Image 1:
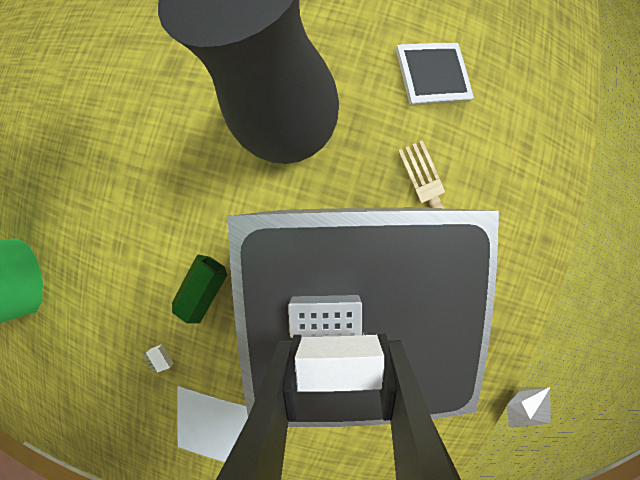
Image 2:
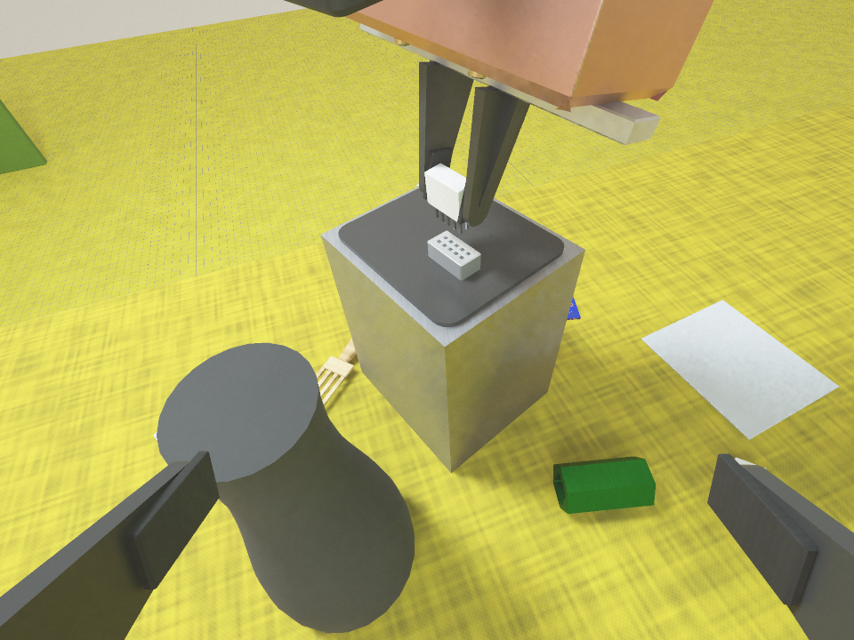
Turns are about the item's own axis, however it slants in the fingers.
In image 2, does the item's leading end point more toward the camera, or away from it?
away
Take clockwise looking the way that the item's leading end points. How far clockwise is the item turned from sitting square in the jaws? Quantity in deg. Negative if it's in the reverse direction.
-2
